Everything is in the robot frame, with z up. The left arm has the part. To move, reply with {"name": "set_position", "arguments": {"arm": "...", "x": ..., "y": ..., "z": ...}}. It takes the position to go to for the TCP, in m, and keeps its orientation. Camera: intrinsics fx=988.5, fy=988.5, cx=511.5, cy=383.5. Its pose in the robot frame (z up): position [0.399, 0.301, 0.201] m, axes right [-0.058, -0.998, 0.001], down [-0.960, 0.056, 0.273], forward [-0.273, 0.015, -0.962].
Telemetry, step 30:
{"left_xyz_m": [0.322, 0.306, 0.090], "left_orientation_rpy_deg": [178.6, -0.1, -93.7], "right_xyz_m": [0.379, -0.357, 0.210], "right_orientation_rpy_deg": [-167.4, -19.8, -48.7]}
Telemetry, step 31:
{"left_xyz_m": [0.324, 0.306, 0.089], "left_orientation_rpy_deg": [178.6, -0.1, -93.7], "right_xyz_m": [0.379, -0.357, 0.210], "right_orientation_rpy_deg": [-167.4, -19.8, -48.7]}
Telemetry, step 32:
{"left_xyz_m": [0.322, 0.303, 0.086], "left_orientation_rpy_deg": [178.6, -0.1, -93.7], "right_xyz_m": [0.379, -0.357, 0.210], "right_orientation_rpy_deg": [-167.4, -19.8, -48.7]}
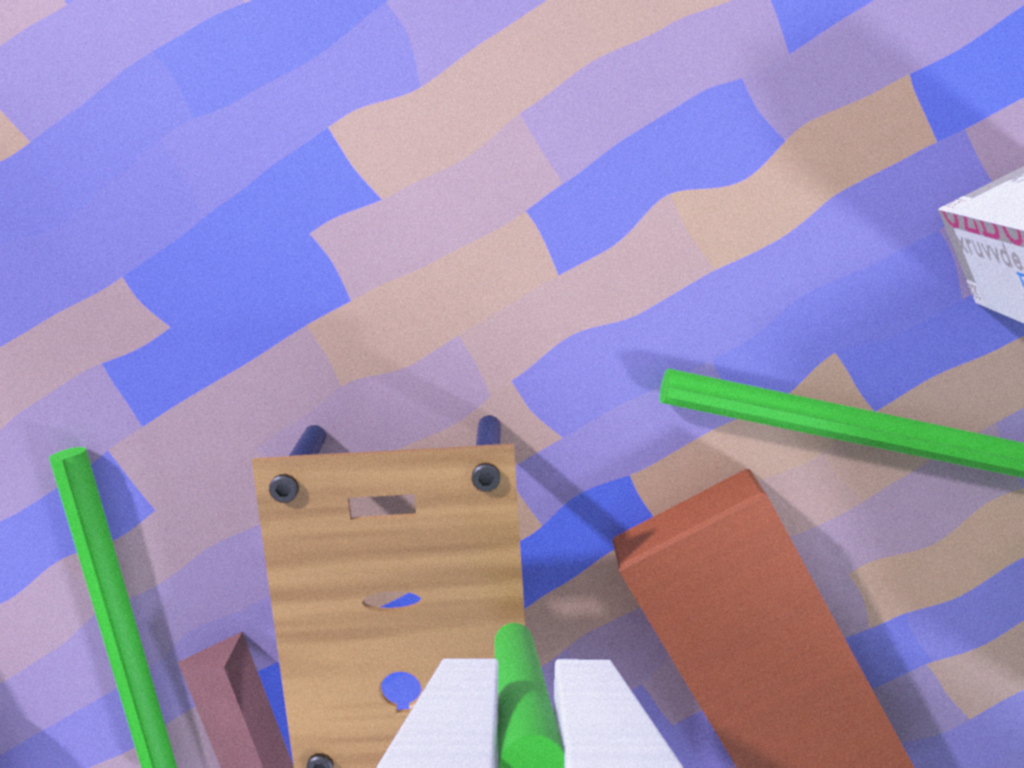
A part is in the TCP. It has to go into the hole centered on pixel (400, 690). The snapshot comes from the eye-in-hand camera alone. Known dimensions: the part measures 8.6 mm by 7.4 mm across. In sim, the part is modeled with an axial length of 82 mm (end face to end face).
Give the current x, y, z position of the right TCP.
[0.379, -0.357, 0.210]
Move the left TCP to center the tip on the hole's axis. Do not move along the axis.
{"name": "set_position", "arguments": {"arm": "left", "x": 0.309, "y": 0.326, "z": 0.086}}
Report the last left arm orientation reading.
[178.6, -0.1, -93.7]
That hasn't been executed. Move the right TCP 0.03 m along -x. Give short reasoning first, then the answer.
Now at [0.379, -0.357, 0.210]
Move by [-0.030, 0.000, 0.000]
x: 0.379 - 0.030 = 0.349
y: -0.357 + 0.000 = -0.357
z: 0.210 + 0.000 = 0.210
=> {"name": "set_position", "arguments": {"arm": "right", "x": 0.349, "y": -0.357, "z": 0.210}}
